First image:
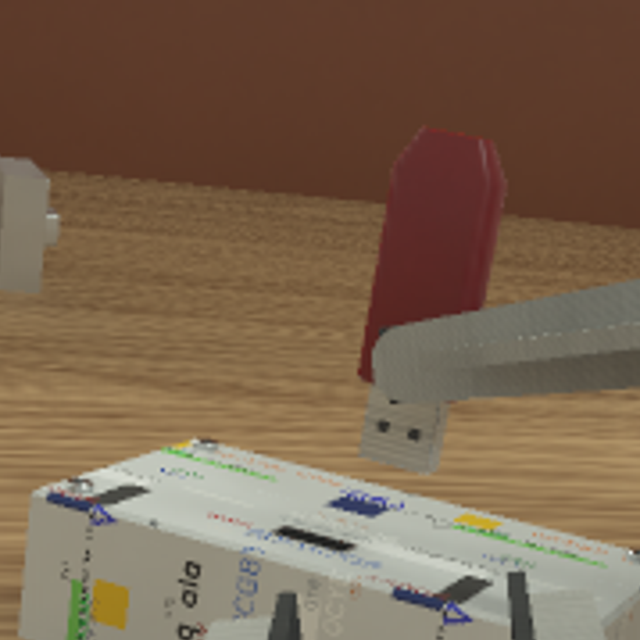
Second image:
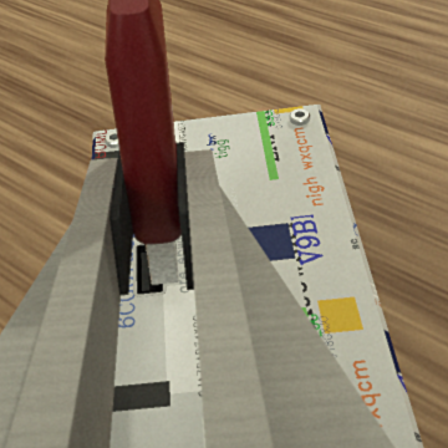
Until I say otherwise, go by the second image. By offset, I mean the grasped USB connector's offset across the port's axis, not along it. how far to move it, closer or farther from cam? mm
farther, 11 mm
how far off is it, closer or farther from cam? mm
closer, 11 mm
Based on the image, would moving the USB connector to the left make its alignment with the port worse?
No
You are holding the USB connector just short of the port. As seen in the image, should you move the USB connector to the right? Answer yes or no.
No
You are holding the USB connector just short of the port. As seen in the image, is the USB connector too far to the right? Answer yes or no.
Yes
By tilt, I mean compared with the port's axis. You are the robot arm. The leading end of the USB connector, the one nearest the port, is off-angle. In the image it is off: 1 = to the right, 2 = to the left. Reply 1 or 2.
2
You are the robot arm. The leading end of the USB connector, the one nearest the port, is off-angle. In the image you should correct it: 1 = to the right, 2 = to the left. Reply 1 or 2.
1
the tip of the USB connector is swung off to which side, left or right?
left
